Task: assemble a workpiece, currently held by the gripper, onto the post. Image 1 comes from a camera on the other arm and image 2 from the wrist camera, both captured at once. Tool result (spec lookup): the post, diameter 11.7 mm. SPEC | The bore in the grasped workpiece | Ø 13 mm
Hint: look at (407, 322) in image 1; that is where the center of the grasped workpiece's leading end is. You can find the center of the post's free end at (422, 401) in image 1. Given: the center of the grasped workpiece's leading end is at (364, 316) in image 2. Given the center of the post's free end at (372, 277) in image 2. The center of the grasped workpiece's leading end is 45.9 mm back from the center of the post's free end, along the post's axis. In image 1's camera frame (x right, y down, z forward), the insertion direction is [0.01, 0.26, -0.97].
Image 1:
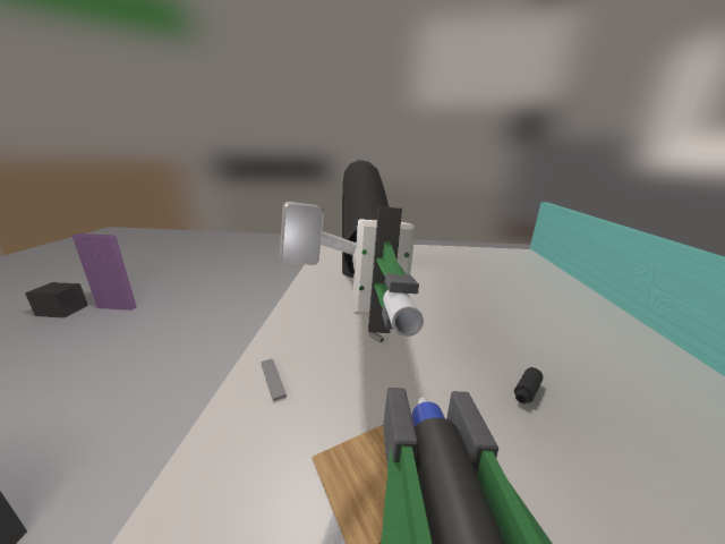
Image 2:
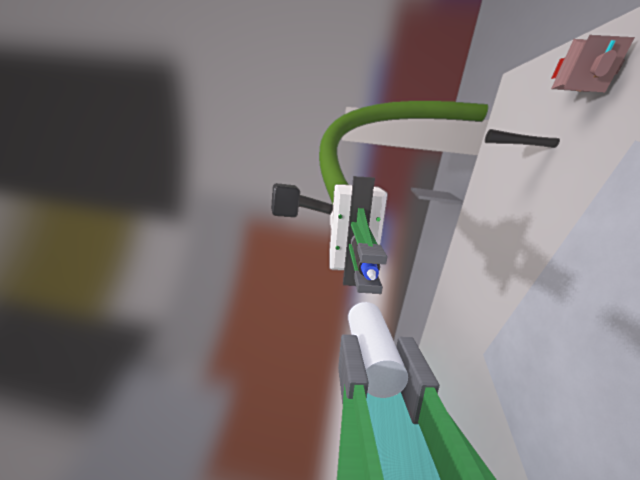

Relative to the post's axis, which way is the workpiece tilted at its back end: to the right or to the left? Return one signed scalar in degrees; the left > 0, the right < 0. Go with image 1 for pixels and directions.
3

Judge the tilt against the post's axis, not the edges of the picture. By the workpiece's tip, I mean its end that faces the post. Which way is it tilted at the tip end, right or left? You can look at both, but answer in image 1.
right

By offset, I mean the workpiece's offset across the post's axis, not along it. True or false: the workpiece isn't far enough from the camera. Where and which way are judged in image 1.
True

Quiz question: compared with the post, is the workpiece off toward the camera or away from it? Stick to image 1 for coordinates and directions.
Toward it

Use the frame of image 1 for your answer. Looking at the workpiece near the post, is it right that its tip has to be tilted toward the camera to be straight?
No

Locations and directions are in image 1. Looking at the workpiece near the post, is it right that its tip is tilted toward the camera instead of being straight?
Yes

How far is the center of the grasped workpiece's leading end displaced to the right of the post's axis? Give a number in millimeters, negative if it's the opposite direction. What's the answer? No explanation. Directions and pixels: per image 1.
4.6
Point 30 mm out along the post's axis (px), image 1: (409, 358)
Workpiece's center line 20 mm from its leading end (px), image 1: (401, 309)
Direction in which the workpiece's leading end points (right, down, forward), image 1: [0.04, 0.21, -0.98]
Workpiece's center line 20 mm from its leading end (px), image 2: (373, 342)
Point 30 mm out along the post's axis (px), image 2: (381, 301)
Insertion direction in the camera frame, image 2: [0.04, -0.30, 0.95]
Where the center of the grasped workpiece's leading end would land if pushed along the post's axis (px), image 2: (356, 276)
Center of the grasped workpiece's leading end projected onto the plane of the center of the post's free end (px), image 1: (427, 375)

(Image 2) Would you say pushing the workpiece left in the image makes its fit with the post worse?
Yes
